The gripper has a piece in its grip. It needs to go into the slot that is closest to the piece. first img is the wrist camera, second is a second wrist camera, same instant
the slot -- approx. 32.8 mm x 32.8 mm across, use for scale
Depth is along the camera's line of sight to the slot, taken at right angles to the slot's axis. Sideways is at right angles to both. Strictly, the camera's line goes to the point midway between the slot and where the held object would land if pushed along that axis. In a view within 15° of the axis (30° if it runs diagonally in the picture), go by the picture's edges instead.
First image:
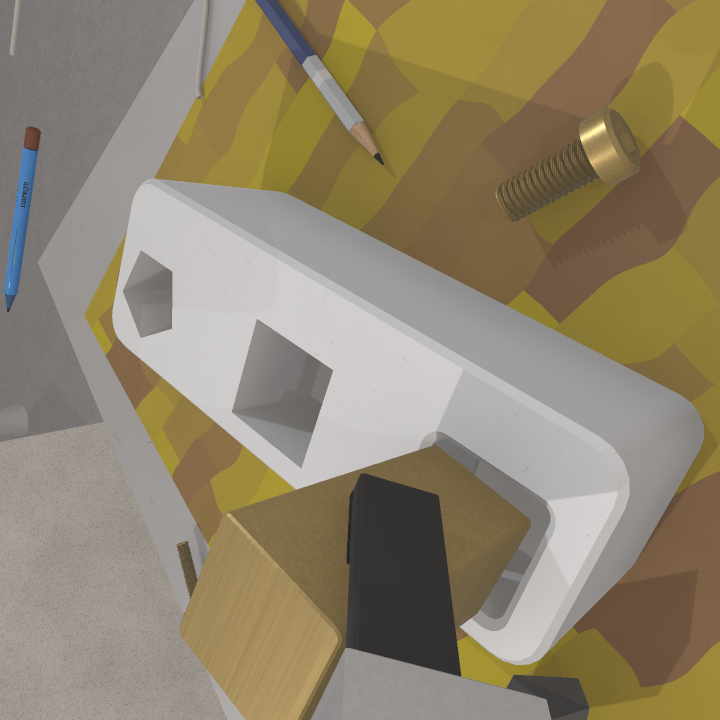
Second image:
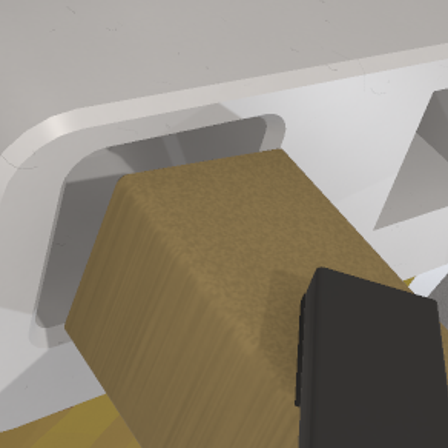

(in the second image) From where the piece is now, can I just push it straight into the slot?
No. Turn the piece 4° counterclockwise, as seen from its back end. Then guide it straight in.
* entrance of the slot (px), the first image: [463, 529]
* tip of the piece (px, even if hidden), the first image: [454, 528]
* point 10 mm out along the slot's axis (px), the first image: [439, 543]
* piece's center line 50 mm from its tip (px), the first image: [307, 604]
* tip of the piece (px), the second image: [174, 236]
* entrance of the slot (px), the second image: [160, 230]
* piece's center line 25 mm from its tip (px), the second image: [274, 365]
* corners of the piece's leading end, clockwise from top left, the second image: [119, 175], [282, 147], [219, 285], [63, 327]
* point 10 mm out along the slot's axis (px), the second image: [198, 277]
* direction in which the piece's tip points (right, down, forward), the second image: [-0.59, -0.60, 0.54]
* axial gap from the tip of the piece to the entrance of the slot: 2 mm
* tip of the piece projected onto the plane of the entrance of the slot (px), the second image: [168, 228]
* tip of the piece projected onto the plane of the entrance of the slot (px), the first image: [458, 526]
